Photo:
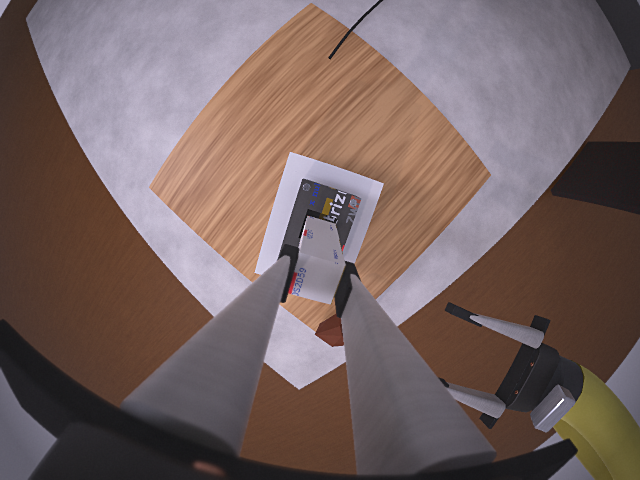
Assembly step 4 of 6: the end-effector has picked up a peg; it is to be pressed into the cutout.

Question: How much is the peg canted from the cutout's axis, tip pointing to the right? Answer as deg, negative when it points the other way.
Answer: 0
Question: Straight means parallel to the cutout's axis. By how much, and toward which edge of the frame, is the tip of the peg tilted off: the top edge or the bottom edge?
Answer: 3° toward the top edge
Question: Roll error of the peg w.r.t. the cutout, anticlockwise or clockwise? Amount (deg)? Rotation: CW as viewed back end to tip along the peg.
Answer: 1° anticlockwise
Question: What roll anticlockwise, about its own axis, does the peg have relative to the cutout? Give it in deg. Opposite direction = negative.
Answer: 1
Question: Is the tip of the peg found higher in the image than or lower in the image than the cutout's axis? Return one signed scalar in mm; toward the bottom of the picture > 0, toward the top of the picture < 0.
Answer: 1
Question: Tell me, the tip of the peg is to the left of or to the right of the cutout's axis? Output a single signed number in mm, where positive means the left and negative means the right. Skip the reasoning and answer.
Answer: 0
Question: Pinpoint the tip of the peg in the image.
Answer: (317, 233)
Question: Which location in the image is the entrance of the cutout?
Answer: (317, 228)
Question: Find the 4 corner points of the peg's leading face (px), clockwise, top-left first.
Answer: (307, 215), (335, 223), (326, 250), (299, 242)
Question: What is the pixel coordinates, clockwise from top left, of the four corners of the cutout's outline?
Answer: (307, 208), (337, 218), (327, 247), (298, 237)
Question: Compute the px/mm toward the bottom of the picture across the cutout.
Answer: 1.2
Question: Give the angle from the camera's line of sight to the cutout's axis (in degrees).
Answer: 12
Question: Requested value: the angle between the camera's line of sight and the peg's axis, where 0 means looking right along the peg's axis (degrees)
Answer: 16
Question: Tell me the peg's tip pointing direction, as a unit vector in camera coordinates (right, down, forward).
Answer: [0.00, -0.29, 0.96]
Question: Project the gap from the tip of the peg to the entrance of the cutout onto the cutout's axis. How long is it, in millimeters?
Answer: Unclear from nearly end-on: roughly 5 to 28 mm. A look from the side would help.
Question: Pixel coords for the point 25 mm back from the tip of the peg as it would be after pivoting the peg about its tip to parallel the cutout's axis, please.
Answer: (317, 241)
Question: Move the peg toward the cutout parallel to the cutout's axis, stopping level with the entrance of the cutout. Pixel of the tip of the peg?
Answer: (317, 229)
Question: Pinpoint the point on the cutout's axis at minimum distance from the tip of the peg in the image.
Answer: (317, 231)
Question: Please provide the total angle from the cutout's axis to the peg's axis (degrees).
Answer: 3
